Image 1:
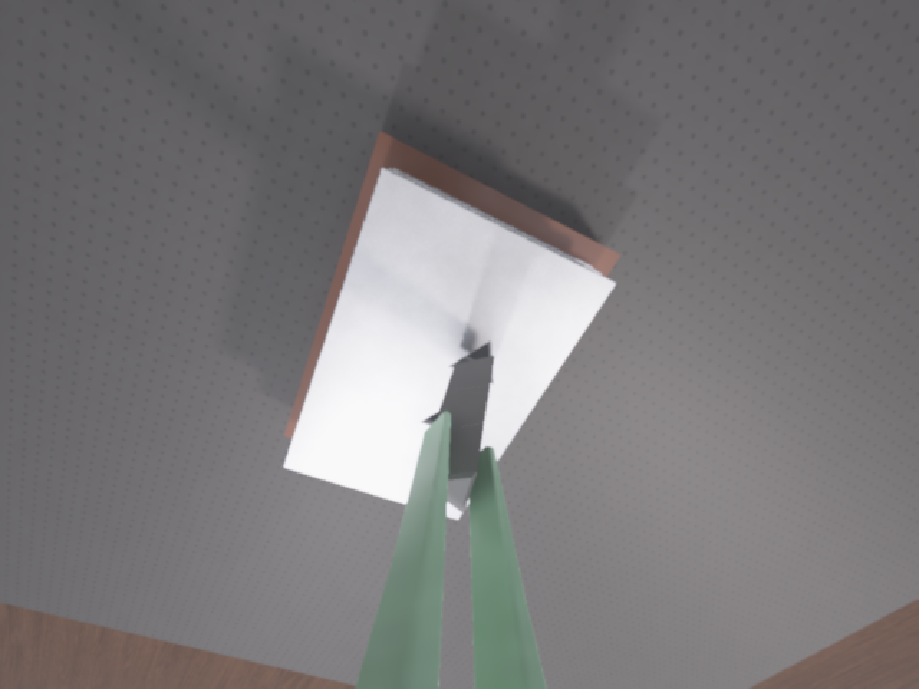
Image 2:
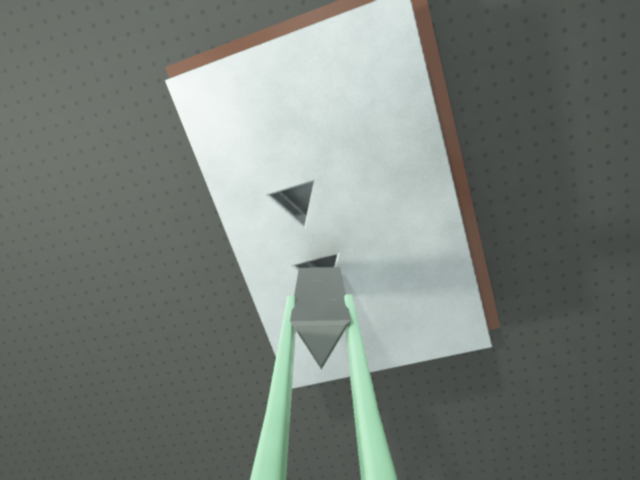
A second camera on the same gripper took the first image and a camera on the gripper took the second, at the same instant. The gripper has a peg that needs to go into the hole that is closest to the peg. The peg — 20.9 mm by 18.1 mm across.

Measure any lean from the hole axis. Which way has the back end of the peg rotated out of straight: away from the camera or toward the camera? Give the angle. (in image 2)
Toward the camera, 9°
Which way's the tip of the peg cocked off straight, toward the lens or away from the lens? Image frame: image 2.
Away
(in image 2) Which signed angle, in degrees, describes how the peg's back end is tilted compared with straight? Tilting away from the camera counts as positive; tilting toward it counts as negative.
-9°
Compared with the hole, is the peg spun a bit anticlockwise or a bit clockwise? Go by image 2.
clockwise
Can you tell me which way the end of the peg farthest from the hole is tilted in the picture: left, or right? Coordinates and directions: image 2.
Right
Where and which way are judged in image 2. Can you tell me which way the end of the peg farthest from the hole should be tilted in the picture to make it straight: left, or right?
Left
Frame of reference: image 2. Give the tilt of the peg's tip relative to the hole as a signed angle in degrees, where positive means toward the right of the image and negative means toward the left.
-4°
